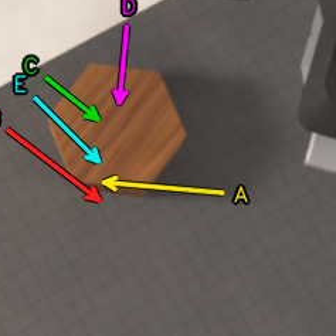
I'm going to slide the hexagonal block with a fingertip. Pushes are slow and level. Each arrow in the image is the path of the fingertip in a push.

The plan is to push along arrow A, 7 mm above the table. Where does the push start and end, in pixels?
From [222, 192] to [104, 182]

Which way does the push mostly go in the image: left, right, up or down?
left

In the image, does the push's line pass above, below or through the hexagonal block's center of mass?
Below it

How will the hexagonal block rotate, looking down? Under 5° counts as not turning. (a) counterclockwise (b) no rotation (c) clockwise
c
